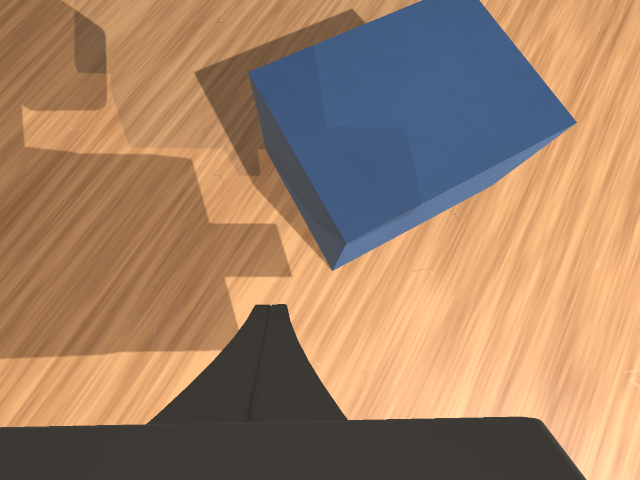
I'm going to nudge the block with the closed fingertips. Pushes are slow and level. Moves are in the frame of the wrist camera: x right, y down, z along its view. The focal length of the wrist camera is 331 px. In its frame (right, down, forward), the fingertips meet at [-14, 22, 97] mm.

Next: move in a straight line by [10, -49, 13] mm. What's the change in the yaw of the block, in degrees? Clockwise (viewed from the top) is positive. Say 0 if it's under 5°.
11

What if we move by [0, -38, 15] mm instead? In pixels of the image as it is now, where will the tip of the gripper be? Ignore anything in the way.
[277, 192]

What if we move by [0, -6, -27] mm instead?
[252, 316]

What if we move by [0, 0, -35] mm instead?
[244, 359]

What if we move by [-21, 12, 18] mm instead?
[219, 337]
